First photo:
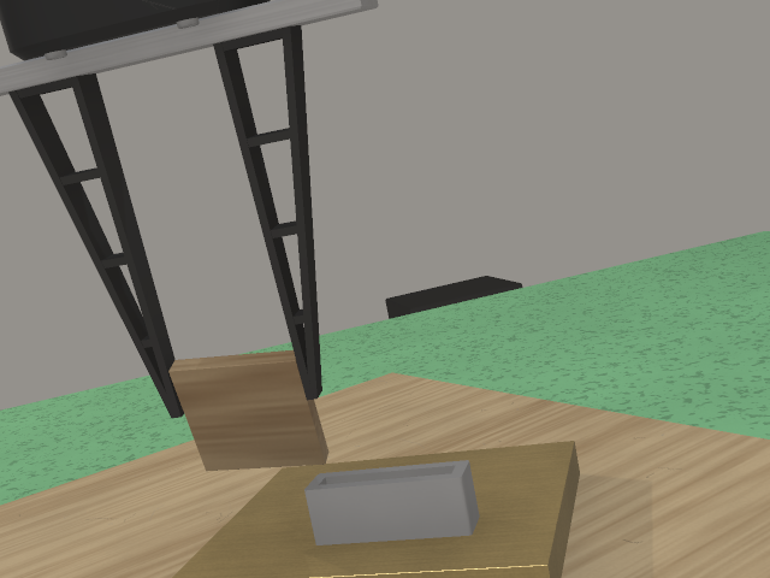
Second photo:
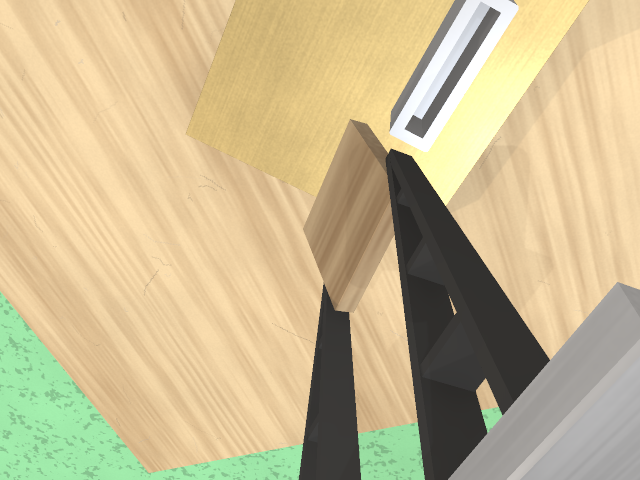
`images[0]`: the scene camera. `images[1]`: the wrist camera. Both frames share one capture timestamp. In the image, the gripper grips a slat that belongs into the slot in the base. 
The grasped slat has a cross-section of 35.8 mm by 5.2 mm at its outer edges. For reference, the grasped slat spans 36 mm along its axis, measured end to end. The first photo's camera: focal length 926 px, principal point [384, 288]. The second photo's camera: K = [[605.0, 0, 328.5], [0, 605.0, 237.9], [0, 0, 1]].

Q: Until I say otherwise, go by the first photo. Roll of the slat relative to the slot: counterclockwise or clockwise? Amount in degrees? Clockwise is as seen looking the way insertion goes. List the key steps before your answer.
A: Across its leading end, its midline runs from [208, 465] to [327, 458]
Matched to the slot, that would run from [210, 462] to [326, 461]
So it's rolled about 4° counterclockwise
Final answer: 4° counterclockwise
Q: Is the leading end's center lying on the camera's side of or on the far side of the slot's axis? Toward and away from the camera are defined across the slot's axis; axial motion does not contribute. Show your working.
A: The first photo: leading end at [267, 462], slot at [386, 475]
The second photo: leading end at [333, 178], slot at [449, 74]
Let g be the gap along the axis, d the offset away from the first photo's camera, and s the offset to the right in the first photo
s ≈ -30.8 mm
In the first photo it looks 10.4 mm out along the axis: 0.95 g + 0.33 d + 0.02 s = 10.4
In the second photo it looks -36.4 mm across the axis (right is positive): -0.94 d + 0.33 s = -36.4
Solving: g = 1.9 mm, d = 27.9 mm
Final answer: far side
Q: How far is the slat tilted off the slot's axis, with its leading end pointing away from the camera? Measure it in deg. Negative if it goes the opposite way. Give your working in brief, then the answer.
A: If it were straight, the slat would be seen about 73° from end-on
It's seen about 52° from end-on
Its tail end leans 73 - 52 = 21° towards the camera, so its leading end points away from the camera
Final answer: +21
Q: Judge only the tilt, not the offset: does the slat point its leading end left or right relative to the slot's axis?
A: right
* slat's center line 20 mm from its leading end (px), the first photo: [249, 406]
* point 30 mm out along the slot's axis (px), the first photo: [364, 364]
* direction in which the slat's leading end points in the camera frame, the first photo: [0.19, 0.85, 0.49]
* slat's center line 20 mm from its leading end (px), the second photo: [354, 217]
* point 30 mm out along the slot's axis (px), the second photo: [458, 117]
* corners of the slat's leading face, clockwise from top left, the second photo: [349, 118], [367, 123], [318, 231], [302, 228]
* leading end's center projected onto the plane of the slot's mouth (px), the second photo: [334, 174]
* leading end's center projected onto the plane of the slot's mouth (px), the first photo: [268, 469]
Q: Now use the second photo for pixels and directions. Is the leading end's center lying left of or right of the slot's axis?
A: left
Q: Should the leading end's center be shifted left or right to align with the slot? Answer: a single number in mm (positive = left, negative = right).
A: -28.7
